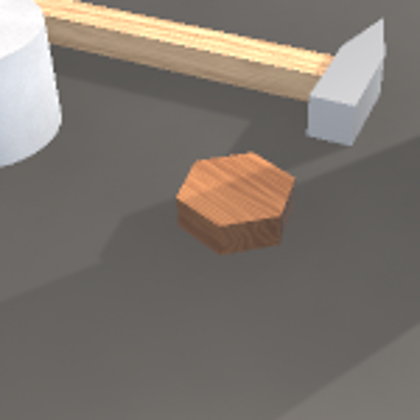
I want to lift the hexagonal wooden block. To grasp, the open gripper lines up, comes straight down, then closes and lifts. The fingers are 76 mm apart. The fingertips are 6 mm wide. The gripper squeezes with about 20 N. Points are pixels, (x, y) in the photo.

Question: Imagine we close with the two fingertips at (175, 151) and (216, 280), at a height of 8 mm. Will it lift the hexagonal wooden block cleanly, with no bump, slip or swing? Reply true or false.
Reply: false
